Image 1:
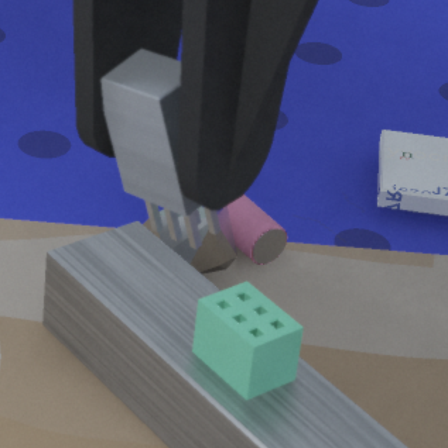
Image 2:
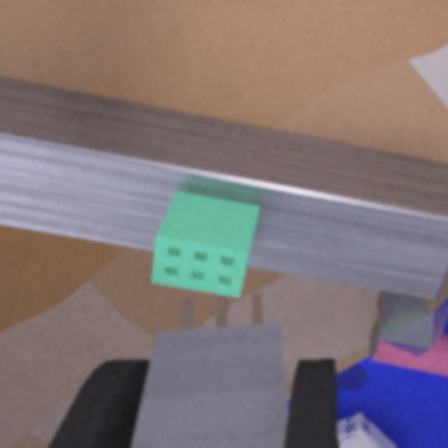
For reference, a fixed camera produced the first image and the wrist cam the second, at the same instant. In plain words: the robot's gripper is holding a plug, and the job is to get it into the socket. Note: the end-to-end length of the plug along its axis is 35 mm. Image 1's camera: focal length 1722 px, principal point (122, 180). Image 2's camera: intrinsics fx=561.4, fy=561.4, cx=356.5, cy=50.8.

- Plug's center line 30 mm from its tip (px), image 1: (153, 94)
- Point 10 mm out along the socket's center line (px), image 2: (183, 311)
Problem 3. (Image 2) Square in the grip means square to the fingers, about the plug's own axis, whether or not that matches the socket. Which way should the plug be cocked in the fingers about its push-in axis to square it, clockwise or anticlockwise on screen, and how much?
anticlockwise, 4°
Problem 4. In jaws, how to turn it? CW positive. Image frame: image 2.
-4°
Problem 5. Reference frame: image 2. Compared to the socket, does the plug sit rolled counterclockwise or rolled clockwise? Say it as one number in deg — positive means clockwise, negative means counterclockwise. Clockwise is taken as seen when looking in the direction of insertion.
-8
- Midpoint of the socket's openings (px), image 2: (199, 267)
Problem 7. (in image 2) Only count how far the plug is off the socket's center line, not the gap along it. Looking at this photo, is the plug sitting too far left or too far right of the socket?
It's sitting too far right.
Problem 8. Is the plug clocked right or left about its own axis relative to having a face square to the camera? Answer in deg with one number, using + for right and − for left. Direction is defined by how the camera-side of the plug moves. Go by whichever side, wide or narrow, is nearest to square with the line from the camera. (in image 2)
-3
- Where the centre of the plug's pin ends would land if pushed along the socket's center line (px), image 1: (177, 311)
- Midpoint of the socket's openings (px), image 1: (250, 313)
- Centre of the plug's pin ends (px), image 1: (186, 230)
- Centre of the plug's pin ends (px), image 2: (222, 315)
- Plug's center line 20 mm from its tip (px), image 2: (215, 429)
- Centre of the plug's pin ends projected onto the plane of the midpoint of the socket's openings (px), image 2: (246, 227)
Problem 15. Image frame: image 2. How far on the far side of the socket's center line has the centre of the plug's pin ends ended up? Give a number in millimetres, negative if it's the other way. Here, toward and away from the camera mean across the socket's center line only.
-12.6
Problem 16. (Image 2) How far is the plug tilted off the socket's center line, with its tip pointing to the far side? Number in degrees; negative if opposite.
14
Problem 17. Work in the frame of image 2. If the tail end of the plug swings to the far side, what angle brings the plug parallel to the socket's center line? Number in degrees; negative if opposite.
14
